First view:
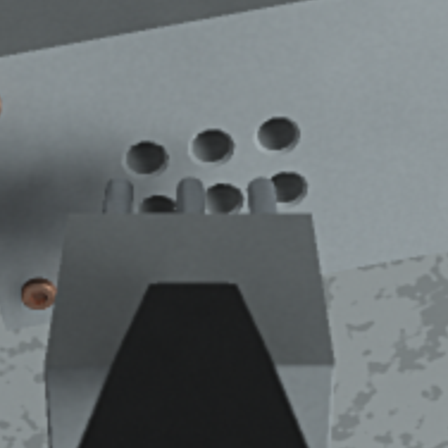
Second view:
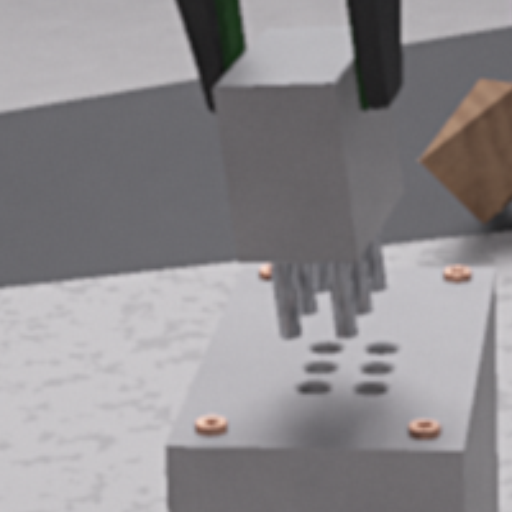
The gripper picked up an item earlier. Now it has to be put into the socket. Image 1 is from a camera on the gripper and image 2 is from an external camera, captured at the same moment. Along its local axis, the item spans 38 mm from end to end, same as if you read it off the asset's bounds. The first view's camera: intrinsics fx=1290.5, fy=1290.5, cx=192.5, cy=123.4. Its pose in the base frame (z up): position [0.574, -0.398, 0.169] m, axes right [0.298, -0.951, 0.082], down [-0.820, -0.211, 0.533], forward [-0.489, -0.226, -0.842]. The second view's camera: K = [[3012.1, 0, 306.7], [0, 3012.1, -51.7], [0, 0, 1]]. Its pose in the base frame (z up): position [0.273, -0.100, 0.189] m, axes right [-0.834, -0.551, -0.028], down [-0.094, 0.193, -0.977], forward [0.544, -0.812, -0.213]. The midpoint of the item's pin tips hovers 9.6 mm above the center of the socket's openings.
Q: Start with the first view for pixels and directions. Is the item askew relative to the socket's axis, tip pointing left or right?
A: right

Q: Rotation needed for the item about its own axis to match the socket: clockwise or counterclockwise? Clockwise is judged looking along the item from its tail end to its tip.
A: counterclockwise

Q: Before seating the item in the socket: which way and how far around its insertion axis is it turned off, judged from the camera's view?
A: clockwise 10°

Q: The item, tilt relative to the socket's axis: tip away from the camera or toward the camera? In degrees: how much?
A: away, 5°

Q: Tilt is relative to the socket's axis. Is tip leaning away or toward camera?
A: away

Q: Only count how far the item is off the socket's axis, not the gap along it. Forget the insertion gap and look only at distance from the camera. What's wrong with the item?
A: Too close to the camera.
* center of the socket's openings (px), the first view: (216, 175)
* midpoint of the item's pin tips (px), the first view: (190, 219)
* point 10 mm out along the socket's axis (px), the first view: (224, 224)
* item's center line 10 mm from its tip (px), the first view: (190, 268)
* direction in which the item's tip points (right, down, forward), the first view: [0.00, -0.46, 0.89]
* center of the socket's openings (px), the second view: (348, 367)
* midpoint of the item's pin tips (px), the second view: (334, 311)
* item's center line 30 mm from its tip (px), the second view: (306, 108)
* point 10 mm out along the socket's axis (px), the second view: (346, 300)
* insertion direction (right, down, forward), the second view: [0.03, 0.98, 0.21]
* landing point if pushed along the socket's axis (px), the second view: (336, 376)
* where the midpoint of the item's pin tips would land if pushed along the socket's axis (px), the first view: (184, 172)

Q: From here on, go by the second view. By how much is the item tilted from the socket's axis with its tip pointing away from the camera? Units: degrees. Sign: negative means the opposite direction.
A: +3
